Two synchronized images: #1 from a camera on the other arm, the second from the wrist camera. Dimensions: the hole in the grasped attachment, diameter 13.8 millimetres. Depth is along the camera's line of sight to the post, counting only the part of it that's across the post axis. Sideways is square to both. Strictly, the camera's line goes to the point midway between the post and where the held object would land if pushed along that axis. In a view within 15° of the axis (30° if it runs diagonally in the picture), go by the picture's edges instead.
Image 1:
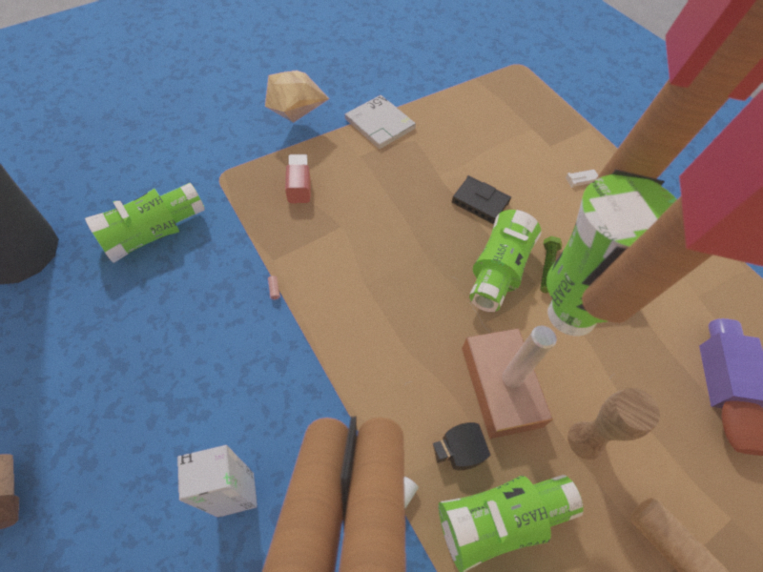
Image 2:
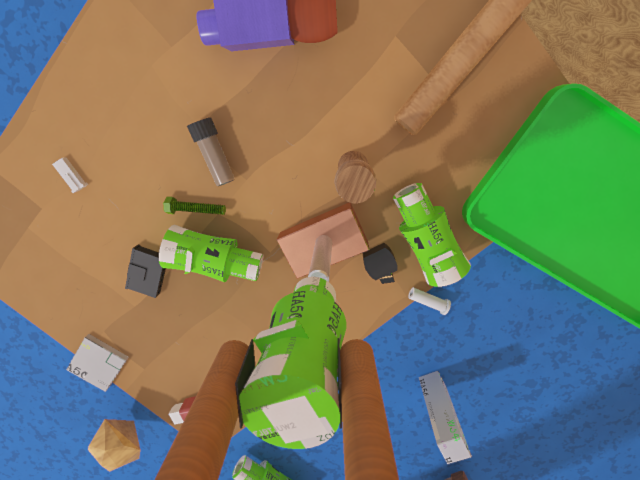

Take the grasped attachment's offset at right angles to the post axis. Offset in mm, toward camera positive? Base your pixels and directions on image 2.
4.4 mm

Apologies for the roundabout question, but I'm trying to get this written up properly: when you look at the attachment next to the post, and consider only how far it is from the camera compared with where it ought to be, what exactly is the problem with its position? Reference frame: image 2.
It's too close to the camera

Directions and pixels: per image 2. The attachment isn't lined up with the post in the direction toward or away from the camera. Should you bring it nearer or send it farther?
Farther

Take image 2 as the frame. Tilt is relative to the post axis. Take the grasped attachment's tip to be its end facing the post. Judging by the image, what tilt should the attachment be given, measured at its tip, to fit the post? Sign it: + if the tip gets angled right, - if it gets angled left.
-2°

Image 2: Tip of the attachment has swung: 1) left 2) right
2

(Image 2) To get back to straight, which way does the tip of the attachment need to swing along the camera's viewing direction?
Away from the camera

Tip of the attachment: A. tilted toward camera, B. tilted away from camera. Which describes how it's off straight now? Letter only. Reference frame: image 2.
A

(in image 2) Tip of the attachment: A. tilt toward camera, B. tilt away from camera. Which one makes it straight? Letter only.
B
